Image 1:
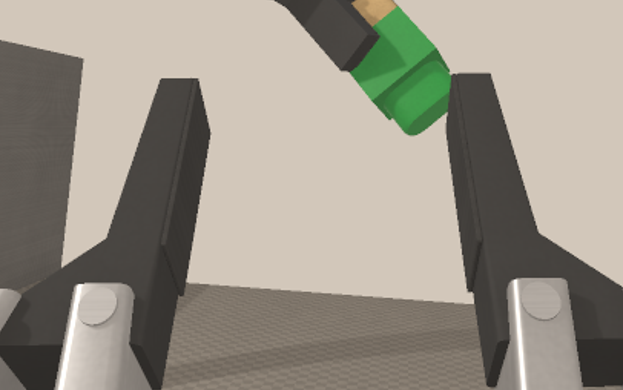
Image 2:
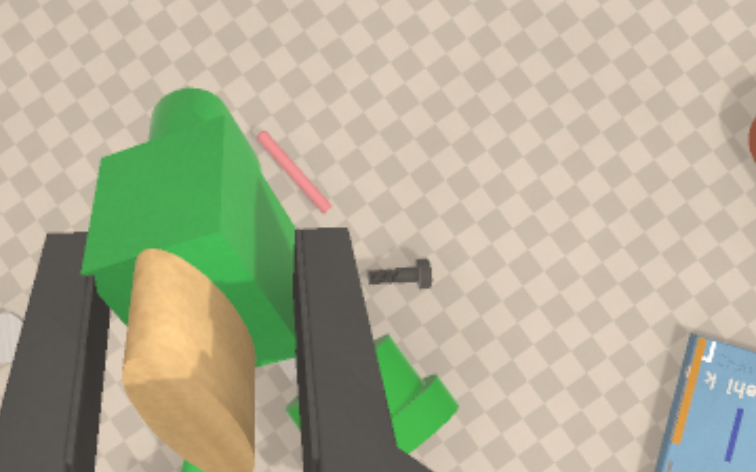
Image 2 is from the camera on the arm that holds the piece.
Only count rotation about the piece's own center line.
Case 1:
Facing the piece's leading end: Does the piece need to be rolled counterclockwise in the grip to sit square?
yes
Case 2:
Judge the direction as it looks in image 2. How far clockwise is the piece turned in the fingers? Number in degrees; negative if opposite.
-25
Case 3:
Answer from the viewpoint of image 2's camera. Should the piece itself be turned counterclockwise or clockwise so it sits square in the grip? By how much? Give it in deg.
clockwise, 25°
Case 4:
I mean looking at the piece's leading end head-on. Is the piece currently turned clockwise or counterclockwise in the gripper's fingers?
clockwise
